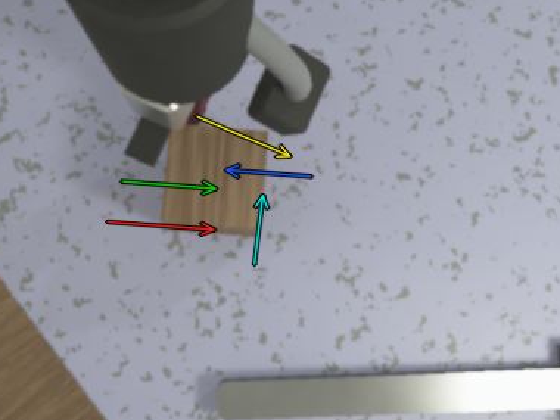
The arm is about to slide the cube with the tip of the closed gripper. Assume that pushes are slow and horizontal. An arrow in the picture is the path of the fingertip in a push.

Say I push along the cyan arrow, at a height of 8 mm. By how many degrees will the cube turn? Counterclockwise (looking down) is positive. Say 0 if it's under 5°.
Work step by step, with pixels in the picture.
The push goes from (254, 264) to (262, 195).
In the picture, it goes mostly up.
The center of mass is at (217, 184). Projected to the push's height, it's at (218, 190).
The push's line passes right of the center of mass.
Pushing up, right of the center of mass, turns it counterclockwise.
Answer: 44
